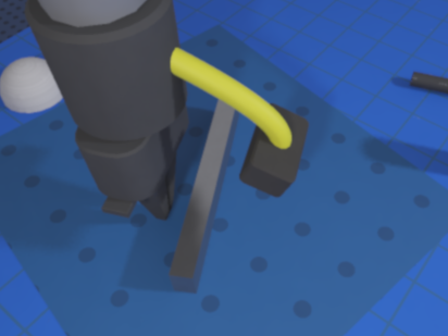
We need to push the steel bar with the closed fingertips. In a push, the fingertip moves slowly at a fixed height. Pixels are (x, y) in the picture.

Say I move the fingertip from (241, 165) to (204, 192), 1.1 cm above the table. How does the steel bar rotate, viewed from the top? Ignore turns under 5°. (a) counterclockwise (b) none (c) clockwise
b
